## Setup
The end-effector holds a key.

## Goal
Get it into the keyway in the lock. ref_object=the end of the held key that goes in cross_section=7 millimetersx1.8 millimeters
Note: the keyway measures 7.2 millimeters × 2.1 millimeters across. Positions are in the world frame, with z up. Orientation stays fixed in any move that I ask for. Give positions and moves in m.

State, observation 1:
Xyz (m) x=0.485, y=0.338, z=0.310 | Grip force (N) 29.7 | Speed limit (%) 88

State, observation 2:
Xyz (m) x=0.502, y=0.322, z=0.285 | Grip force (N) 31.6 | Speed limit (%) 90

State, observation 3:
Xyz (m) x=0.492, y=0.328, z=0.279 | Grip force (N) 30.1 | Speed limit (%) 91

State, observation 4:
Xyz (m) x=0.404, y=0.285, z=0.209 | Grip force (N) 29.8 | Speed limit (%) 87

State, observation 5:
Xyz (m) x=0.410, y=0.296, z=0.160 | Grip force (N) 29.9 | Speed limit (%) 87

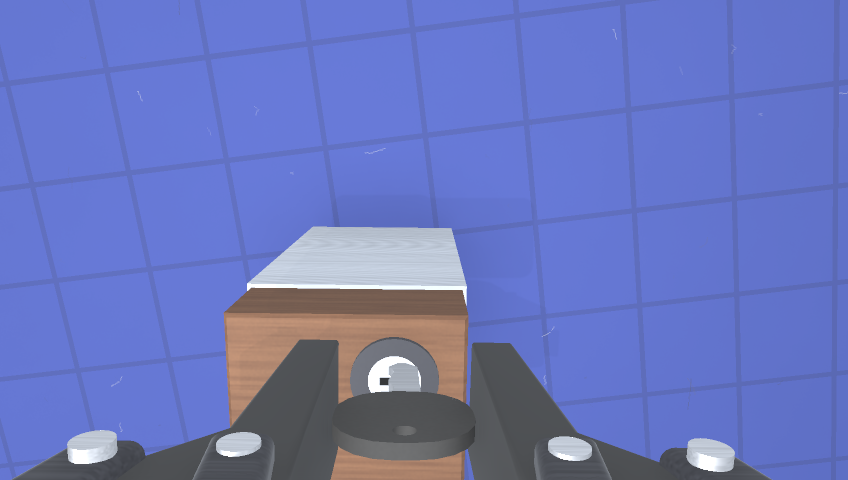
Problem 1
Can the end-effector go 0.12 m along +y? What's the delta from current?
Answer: x=0.000, y=0.120, z=0.000
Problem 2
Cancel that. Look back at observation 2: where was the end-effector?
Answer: x=0.502, y=0.322, z=0.285
